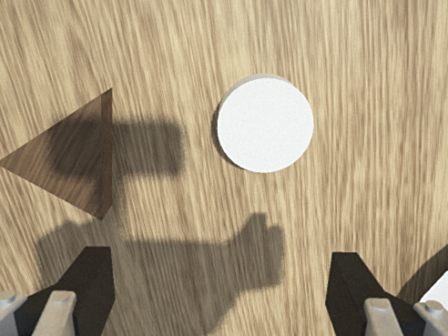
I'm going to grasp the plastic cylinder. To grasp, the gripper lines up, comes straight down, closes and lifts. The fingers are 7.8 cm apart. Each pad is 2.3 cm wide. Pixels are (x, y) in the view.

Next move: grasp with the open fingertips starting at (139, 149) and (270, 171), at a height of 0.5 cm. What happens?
A finger hits the plastic cylinder on the way in.
